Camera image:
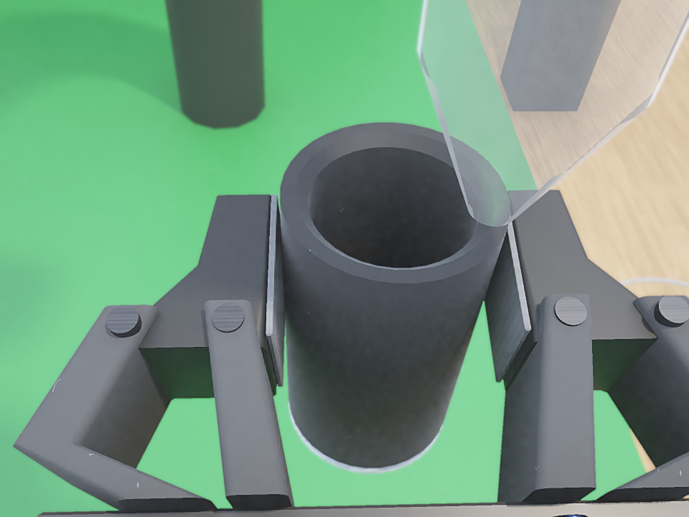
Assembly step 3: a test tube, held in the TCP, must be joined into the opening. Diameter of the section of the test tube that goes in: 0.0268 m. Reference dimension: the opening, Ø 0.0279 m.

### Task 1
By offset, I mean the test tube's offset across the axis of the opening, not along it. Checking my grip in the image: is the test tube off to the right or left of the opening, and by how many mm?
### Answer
Right, 14.5 mm
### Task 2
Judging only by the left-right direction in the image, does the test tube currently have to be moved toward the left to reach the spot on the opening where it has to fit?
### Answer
Yes
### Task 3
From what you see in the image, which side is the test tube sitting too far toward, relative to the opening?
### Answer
The right
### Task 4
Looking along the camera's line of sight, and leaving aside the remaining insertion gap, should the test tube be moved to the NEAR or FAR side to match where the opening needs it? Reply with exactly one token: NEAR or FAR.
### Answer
FAR
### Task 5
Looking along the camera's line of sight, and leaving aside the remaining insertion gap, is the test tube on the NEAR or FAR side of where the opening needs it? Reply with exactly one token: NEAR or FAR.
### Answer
NEAR
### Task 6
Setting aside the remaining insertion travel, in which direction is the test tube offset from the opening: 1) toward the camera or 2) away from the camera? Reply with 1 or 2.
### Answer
1
